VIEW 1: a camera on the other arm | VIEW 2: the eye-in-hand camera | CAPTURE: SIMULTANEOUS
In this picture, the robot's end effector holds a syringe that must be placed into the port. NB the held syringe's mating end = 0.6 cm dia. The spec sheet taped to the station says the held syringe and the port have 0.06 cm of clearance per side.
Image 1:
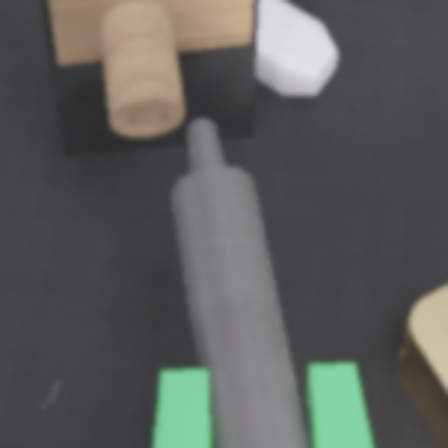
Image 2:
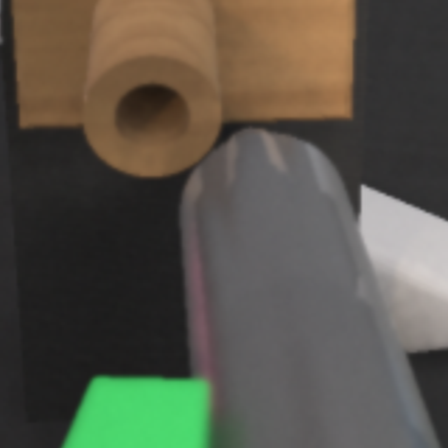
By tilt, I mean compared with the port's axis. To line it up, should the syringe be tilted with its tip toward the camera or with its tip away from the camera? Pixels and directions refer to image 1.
Tilt it 9.6° with its tip toward the camera.
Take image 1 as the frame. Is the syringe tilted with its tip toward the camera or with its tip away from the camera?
It's tilted 9.6° with its tip away from the camera.
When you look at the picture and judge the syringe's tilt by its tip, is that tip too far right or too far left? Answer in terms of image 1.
The tip is too far left.
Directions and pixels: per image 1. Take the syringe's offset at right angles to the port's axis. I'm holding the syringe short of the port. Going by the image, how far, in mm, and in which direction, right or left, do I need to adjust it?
9.1 mm, left
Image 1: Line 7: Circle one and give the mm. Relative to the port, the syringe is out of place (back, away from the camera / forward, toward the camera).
Back, away from the camera, 3.6 mm
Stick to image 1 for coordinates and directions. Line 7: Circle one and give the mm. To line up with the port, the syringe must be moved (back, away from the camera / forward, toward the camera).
Forward, toward the camera, 3.6 mm
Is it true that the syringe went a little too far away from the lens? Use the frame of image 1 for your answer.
Yes
